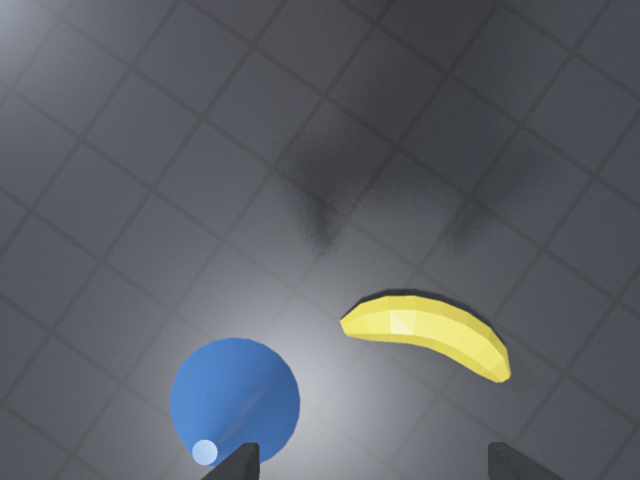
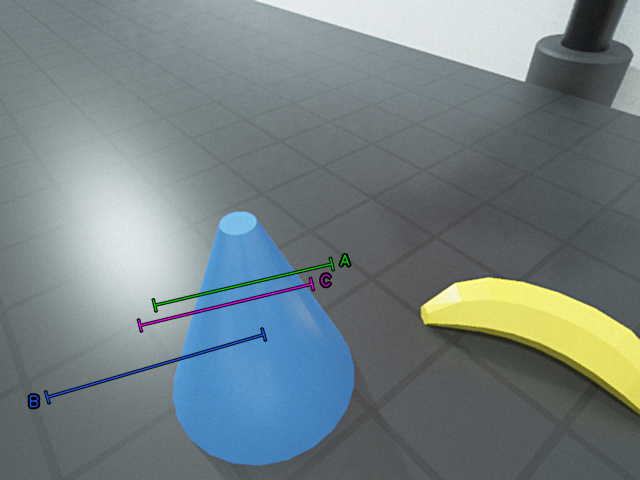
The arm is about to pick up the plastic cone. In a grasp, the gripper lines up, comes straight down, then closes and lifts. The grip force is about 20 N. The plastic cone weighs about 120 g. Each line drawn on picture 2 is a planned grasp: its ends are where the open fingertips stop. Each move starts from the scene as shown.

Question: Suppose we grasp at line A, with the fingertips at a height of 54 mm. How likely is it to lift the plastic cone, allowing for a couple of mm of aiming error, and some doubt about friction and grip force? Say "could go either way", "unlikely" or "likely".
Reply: likely

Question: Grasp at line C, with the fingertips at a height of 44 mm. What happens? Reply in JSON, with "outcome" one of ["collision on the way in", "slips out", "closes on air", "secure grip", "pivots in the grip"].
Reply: {"outcome": "secure grip"}
